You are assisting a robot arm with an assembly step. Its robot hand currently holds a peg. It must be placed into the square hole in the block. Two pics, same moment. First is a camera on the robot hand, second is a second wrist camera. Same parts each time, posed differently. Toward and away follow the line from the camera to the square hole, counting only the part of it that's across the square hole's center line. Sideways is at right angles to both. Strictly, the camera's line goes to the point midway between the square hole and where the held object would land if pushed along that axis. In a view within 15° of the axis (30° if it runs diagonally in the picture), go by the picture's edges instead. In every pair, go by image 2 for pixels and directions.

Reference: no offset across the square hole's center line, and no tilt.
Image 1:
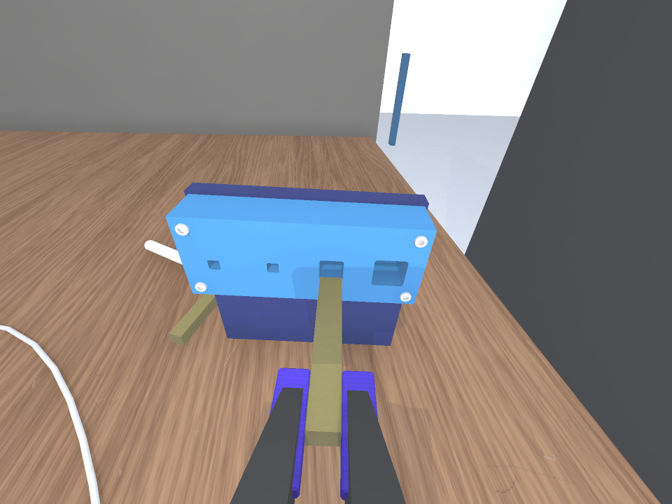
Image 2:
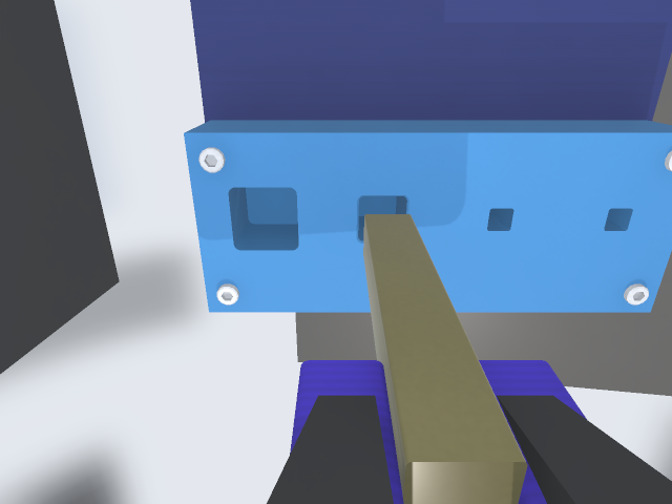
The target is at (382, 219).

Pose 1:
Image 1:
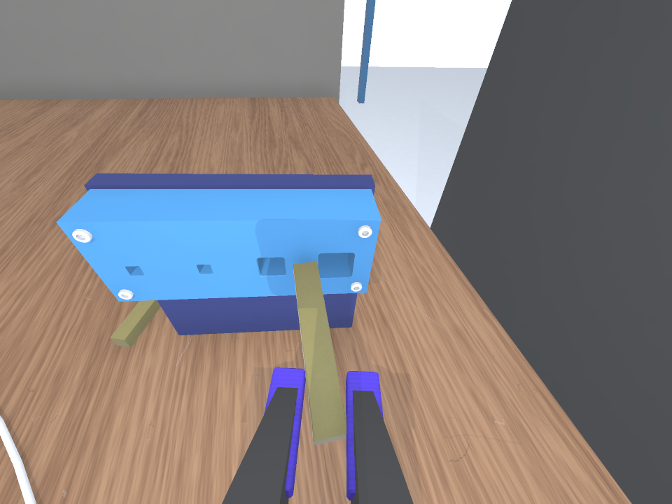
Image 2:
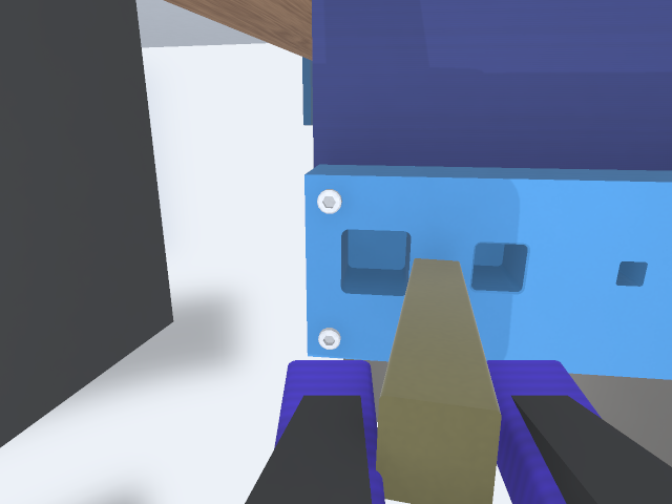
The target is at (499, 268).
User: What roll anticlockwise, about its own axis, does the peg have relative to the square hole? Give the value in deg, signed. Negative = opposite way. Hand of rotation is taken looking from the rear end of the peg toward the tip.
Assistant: 0.0

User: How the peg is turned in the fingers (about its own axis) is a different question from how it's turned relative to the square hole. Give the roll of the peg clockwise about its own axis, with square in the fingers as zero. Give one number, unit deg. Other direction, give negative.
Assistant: +1.5

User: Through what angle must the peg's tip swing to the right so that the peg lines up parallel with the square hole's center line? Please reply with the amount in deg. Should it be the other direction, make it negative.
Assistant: -2.1
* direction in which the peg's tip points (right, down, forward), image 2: [0.22, -0.17, 0.96]
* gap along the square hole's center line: 3.9 mm

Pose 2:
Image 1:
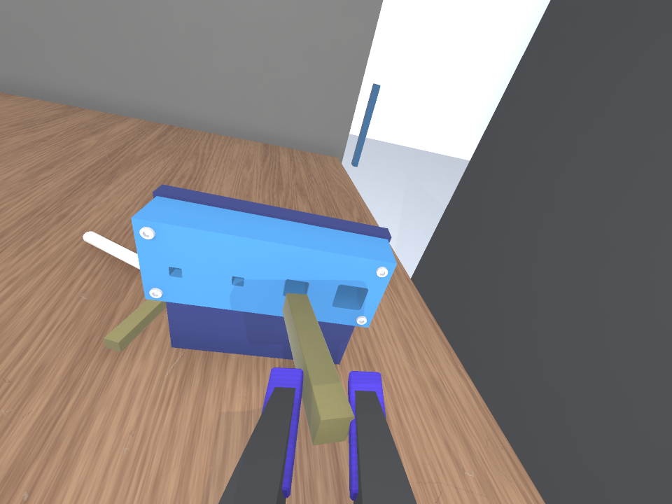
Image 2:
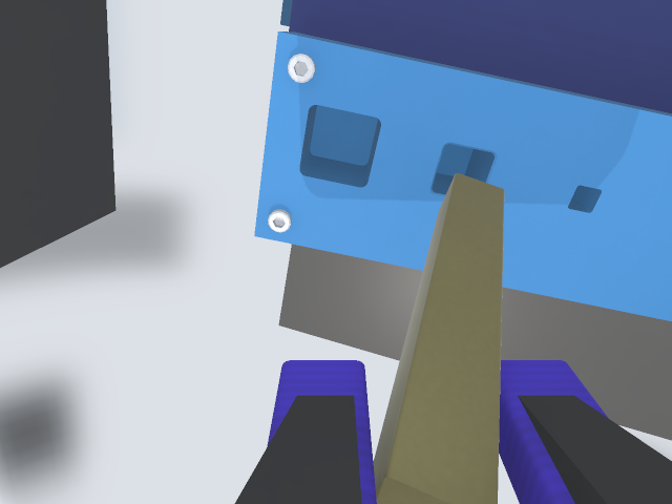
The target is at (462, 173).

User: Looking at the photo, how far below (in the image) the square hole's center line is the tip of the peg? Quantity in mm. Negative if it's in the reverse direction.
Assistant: +2.3

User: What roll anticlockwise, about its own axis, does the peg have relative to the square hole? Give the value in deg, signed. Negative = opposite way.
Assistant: -3.6

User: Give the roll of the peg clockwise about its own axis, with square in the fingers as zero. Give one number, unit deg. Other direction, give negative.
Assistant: +12.8

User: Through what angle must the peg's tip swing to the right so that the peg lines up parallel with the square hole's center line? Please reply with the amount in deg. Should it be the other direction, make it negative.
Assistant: -14.0
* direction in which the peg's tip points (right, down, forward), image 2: [0.31, -0.56, 0.77]
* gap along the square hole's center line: 11.0 mm
